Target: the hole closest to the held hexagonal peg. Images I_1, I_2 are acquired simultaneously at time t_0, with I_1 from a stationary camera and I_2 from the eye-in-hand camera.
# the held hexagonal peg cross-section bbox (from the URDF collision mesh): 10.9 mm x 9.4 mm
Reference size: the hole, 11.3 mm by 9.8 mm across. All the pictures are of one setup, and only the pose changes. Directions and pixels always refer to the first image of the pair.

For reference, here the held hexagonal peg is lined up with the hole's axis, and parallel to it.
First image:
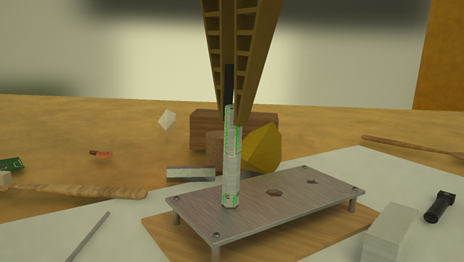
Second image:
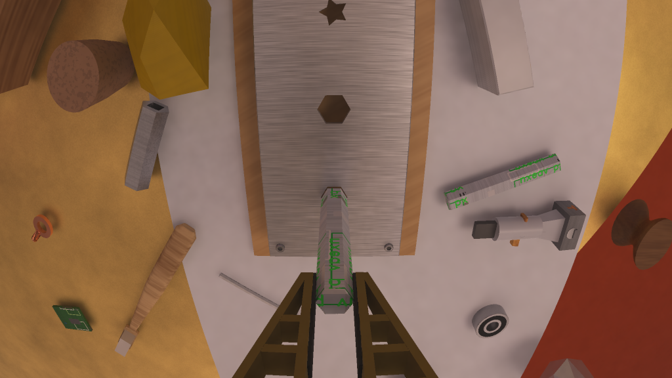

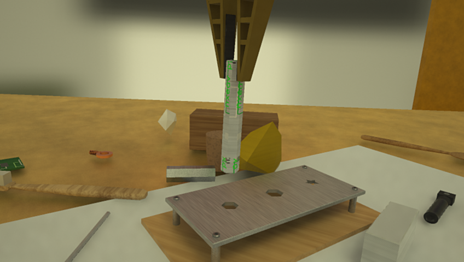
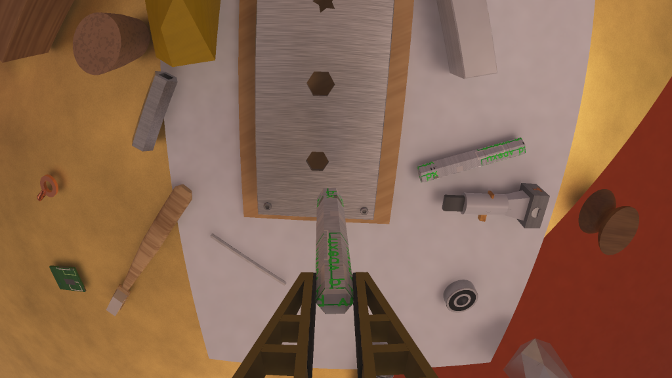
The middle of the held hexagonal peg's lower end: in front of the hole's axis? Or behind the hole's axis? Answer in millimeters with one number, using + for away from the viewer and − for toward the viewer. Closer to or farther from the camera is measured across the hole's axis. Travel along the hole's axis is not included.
-8.8
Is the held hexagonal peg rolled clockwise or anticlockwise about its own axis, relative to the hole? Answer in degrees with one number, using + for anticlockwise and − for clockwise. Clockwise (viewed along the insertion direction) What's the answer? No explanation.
3
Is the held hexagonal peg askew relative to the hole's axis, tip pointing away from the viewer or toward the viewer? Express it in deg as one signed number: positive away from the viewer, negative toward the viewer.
1
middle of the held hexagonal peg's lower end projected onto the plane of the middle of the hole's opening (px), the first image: (228, 212)
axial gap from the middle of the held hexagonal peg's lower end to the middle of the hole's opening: 27.5 mm

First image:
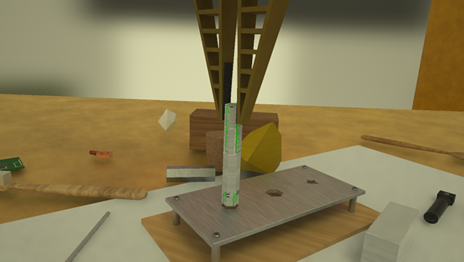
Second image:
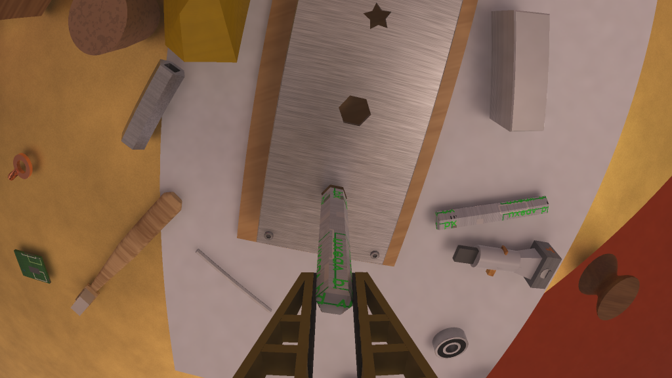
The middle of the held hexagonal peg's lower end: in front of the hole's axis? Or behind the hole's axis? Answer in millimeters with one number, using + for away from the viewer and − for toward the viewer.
-0.1
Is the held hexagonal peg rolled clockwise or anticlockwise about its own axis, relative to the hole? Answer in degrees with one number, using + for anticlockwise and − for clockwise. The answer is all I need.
0
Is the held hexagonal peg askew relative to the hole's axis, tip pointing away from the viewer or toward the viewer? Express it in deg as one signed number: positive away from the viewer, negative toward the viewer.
0
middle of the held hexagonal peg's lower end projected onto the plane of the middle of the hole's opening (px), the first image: (229, 205)
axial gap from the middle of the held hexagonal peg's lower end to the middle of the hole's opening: 1.8 mm

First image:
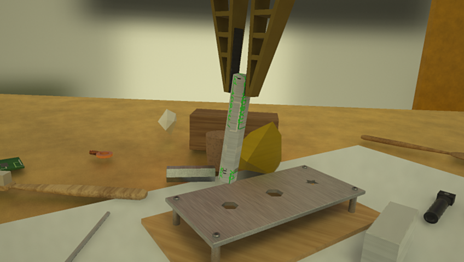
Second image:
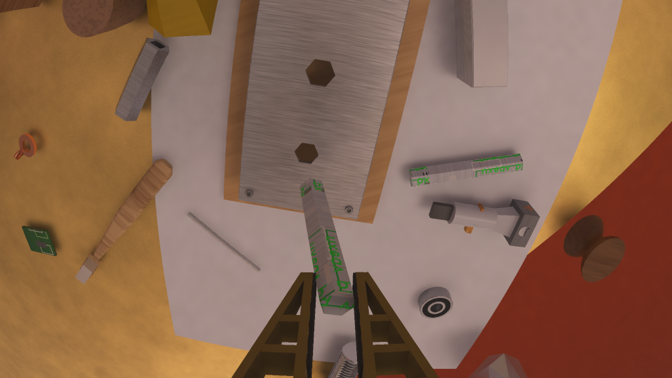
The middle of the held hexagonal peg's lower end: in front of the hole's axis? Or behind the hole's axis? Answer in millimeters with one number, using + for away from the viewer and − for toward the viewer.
-7.7
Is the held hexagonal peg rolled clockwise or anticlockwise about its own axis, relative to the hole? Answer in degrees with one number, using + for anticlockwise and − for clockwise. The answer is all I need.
-9
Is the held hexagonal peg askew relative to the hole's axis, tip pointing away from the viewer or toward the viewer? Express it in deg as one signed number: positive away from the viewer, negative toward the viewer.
8
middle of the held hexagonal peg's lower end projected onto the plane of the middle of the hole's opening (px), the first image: (225, 211)
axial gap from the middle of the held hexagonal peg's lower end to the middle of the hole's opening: 21.2 mm

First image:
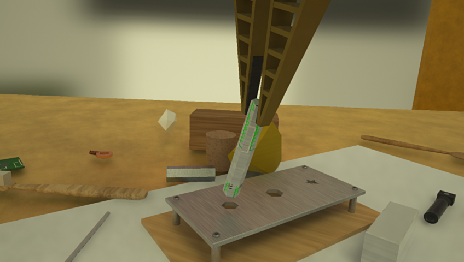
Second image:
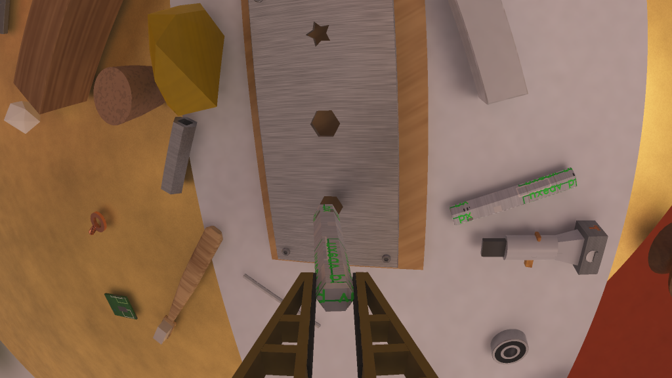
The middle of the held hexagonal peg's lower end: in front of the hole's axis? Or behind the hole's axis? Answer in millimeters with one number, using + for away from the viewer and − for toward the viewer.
0.1
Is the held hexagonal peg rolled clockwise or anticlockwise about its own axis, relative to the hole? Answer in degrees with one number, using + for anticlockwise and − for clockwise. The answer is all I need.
-4
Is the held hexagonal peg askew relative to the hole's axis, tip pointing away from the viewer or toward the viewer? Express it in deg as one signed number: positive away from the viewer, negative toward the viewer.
12
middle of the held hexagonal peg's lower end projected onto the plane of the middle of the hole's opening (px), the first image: (230, 205)
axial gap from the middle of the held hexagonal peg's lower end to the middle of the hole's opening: 8.8 mm
